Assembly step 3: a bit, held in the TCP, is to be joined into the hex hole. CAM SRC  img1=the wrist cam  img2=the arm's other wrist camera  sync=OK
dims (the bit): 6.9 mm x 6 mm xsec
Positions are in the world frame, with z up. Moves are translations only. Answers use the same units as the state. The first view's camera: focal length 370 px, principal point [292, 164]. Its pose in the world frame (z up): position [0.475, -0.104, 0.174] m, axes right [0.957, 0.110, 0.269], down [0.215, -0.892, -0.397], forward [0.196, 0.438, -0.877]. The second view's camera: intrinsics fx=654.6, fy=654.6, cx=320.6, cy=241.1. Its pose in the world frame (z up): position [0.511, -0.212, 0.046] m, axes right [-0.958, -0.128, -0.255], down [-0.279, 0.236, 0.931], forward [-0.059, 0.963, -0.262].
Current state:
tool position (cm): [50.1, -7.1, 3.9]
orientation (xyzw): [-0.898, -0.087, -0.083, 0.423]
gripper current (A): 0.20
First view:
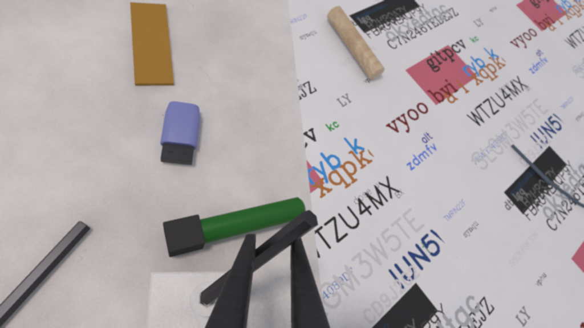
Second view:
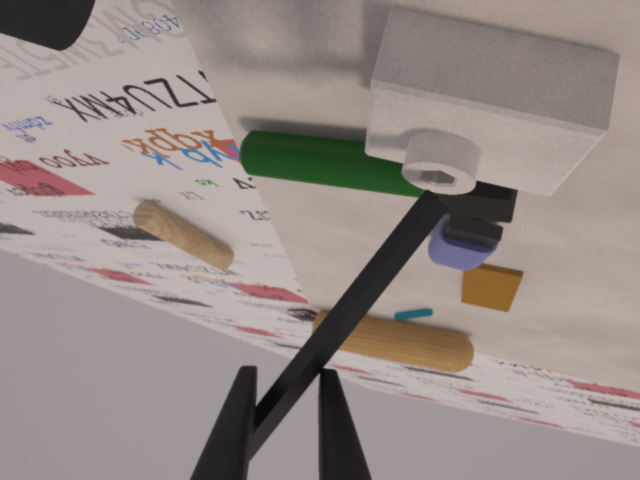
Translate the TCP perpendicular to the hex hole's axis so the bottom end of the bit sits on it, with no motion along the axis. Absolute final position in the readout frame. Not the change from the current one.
[50.2, -7.1, 3.9]
